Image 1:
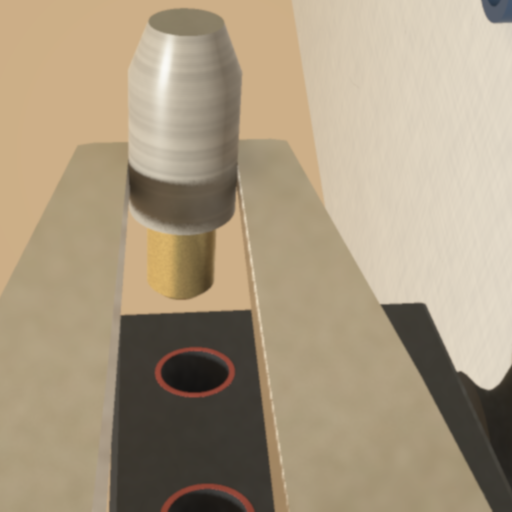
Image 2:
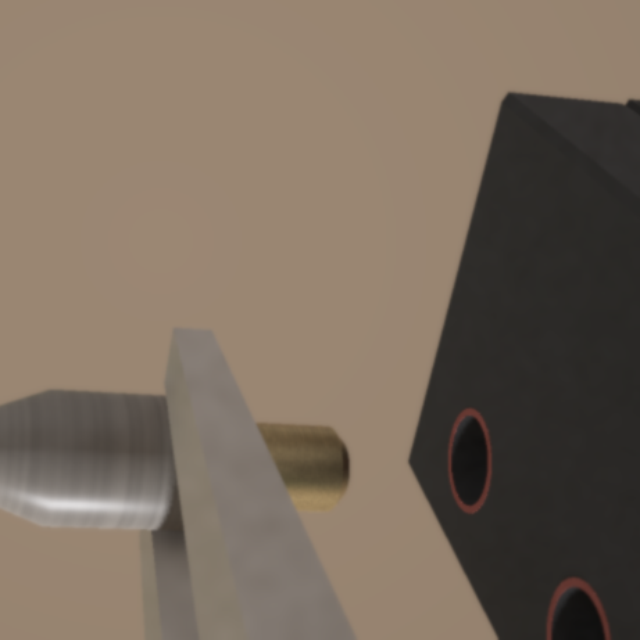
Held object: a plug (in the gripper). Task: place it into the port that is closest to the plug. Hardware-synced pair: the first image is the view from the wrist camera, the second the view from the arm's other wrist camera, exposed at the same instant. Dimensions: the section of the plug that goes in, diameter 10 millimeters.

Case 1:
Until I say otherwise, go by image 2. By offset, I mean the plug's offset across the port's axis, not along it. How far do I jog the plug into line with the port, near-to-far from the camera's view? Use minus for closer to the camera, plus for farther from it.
-1 mm
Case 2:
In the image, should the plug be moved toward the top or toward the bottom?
Top
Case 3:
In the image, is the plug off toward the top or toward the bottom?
Bottom
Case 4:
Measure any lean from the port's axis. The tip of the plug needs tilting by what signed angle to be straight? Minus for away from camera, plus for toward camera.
+4°
